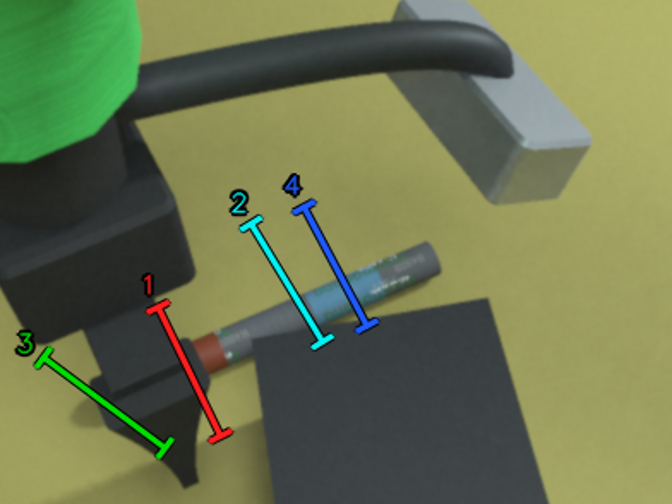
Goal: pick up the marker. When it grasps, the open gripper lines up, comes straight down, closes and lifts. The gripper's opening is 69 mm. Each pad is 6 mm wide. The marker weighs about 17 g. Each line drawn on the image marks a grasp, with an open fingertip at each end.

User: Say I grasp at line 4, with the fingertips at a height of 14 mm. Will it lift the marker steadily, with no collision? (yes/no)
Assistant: no
